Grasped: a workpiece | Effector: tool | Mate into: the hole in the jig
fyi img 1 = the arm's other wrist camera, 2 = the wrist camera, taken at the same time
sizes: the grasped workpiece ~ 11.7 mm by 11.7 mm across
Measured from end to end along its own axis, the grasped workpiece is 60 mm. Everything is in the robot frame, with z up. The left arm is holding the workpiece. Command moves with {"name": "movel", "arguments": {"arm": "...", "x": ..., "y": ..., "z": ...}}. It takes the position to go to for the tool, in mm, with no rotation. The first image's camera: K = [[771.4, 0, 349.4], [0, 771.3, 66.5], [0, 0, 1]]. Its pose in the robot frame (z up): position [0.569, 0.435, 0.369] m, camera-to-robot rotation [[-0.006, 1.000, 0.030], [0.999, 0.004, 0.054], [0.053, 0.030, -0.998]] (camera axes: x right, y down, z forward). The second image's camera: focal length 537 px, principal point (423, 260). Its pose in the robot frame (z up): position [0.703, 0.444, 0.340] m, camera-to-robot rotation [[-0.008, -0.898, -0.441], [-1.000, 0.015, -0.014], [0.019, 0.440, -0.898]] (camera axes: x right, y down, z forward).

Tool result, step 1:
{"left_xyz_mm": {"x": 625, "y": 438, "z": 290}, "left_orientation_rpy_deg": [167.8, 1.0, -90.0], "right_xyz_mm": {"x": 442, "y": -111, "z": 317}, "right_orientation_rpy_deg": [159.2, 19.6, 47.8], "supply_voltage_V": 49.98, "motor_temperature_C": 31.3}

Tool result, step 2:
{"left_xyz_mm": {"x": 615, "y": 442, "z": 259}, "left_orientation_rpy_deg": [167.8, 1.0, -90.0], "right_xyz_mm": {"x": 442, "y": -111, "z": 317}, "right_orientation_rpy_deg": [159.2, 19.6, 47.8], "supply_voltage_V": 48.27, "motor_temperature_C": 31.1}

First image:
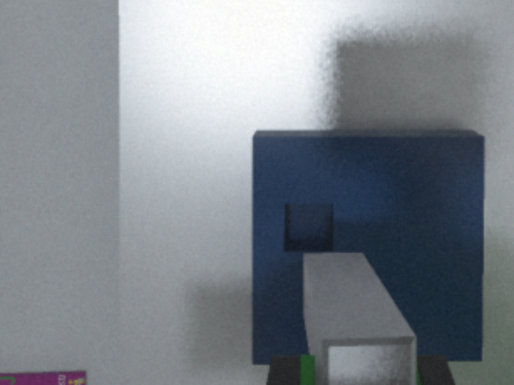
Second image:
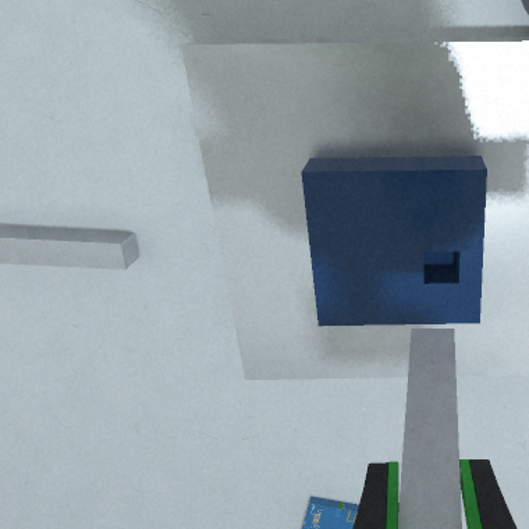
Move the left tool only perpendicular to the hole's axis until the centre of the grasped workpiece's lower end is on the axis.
{"name": "movel", "arguments": {"arm": "left", "x": 615, "y": 437, "z": 259}}
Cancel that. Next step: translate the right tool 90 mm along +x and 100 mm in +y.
{"name": "movel", "arguments": {"arm": "right", "x": 532, "y": -11, "z": 317}}
